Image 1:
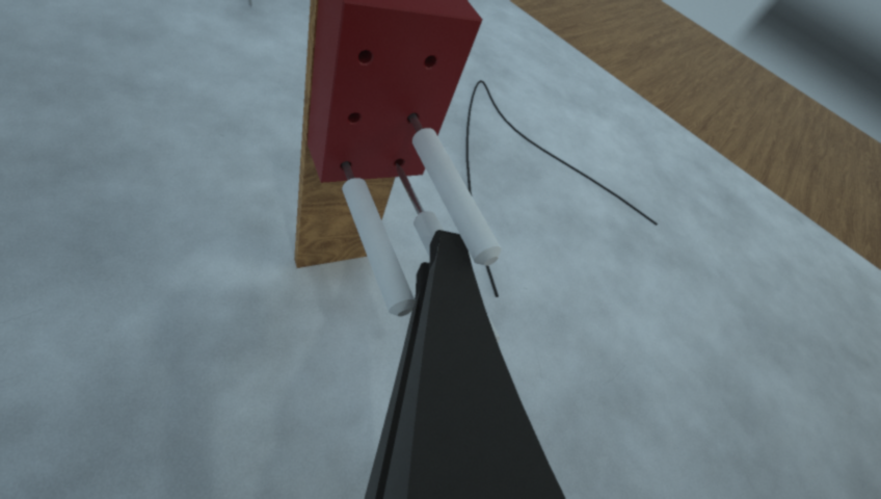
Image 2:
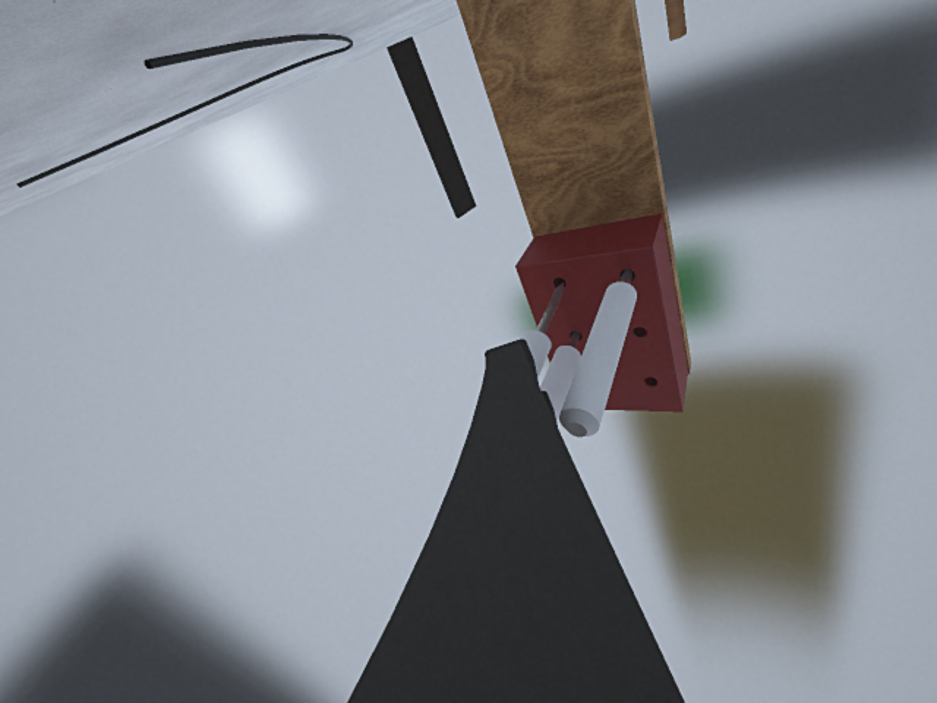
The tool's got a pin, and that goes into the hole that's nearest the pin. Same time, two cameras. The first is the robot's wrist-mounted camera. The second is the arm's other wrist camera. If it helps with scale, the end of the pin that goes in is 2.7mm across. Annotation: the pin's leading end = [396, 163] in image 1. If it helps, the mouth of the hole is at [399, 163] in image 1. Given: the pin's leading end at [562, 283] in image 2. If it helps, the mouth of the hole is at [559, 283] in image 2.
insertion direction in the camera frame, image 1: [-0.39, -0.80, 0.45]
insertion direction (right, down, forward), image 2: [0.40, -0.63, 0.67]
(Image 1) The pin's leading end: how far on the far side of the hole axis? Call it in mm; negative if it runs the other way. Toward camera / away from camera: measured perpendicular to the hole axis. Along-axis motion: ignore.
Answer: 0
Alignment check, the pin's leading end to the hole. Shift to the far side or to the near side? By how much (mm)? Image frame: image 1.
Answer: 0 mm
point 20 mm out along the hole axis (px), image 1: [418, 203]
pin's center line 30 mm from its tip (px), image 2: [533, 347]
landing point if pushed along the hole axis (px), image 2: [562, 283]
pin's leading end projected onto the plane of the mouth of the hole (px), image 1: [396, 163]
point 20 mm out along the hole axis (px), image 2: [539, 322]
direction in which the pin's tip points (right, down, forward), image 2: [0.38, -0.65, 0.65]
